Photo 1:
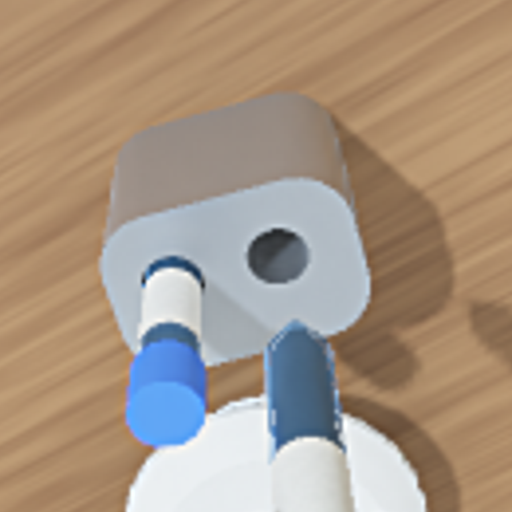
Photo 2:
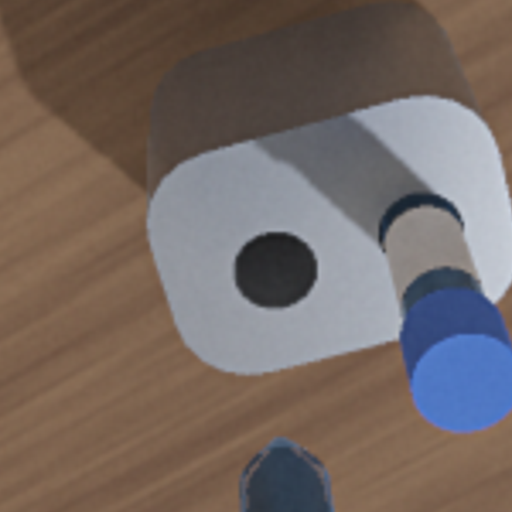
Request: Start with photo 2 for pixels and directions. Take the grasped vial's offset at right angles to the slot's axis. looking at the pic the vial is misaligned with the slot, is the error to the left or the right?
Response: to the left
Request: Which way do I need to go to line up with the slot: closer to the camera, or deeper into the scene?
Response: Closer to the camera.
